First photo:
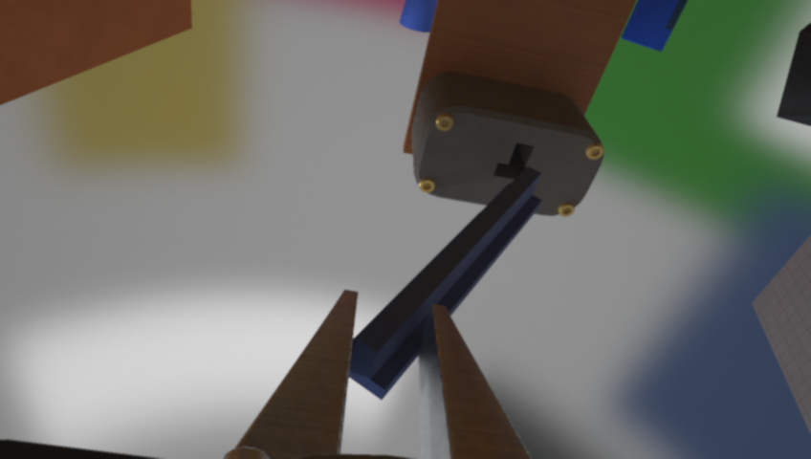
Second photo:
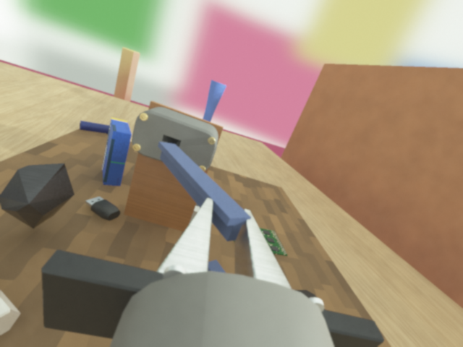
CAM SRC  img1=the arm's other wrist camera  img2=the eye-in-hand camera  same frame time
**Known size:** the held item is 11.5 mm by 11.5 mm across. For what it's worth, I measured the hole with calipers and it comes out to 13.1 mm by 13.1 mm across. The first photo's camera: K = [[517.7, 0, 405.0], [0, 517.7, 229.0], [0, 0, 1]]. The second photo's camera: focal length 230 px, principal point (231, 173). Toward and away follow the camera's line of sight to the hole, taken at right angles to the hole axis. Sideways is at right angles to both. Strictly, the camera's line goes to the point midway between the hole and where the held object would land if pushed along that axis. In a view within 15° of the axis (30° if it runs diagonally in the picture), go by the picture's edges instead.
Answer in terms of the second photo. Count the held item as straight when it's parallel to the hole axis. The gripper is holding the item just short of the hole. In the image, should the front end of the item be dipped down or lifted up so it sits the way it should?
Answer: down
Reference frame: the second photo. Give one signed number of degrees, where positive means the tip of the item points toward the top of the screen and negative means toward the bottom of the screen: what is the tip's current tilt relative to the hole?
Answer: 9.1
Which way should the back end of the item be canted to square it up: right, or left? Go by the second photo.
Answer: It should be canted left.
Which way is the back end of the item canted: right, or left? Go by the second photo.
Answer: It's canted right.
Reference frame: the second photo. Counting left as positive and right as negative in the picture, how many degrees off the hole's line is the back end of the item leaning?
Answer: -31.5°
